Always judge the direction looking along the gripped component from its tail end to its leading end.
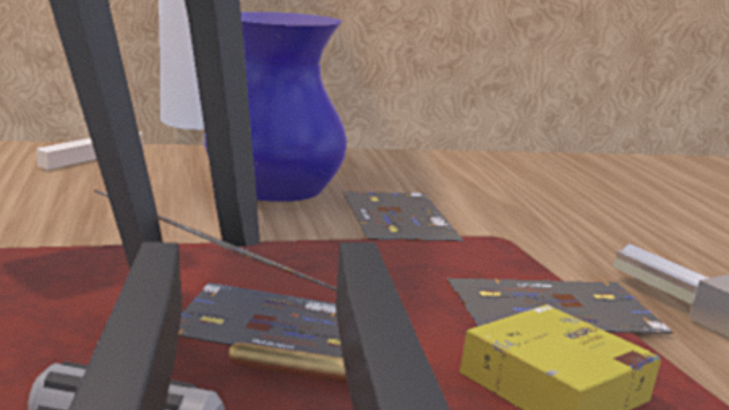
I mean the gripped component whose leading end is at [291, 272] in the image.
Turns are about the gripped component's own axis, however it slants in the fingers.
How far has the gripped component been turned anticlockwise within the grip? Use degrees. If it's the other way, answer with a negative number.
28

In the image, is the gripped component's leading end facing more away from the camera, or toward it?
Toward
